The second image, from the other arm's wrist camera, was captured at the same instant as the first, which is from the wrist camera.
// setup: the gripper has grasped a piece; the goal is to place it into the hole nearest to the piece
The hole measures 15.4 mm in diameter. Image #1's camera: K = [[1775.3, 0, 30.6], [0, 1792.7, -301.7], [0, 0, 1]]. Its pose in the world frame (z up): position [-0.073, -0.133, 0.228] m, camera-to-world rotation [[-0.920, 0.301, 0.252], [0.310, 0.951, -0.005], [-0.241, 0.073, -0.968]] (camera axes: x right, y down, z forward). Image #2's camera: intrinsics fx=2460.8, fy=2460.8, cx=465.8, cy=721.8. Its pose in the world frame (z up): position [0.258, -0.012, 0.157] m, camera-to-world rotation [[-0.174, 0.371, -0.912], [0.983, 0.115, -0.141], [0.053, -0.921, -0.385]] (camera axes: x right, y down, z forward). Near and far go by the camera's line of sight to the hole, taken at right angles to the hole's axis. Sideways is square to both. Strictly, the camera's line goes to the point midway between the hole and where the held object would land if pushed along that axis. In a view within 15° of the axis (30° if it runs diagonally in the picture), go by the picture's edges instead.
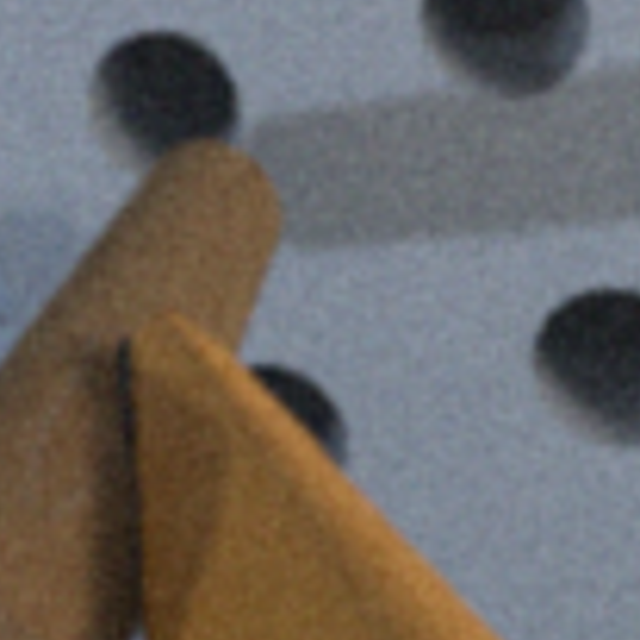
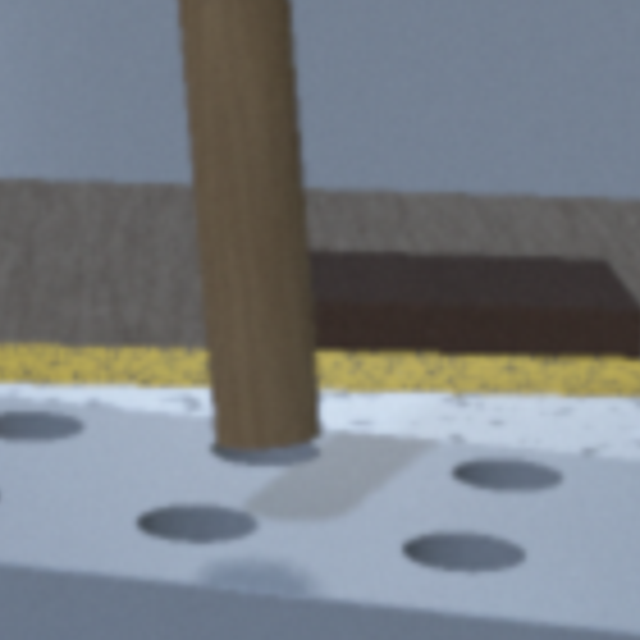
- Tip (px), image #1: (208, 215)
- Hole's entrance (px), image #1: (162, 107)
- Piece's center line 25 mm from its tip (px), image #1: (168, 288)
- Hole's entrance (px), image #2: (197, 523)
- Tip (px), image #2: (268, 438)
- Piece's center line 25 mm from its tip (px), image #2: (252, 236)
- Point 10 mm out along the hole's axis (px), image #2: (198, 446)
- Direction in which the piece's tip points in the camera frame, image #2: [0.05, 0.95, 0.32]
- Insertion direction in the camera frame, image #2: [-0.05, 0.92, 0.38]
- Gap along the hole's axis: 10.9 mm
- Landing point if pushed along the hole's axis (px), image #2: (266, 520)
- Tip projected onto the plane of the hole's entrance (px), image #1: (224, 176)
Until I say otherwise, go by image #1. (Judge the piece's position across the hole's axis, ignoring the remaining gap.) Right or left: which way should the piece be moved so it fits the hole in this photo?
left
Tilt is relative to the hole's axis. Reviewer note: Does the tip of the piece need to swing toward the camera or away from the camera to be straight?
The tip needs to swing 7° toward the camera.
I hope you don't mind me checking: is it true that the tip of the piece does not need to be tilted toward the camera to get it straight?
No
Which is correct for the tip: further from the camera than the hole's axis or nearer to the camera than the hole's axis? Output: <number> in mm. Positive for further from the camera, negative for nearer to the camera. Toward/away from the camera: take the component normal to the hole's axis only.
3.2
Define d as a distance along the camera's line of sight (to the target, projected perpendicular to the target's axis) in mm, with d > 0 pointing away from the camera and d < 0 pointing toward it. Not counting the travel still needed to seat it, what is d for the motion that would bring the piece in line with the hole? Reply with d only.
-3.2
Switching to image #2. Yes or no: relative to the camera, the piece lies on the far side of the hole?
Yes
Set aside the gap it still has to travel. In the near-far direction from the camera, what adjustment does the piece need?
Move it nearer the camera.
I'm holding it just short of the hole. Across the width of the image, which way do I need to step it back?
To the left.
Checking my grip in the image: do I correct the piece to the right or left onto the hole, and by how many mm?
Left, 8.7 mm
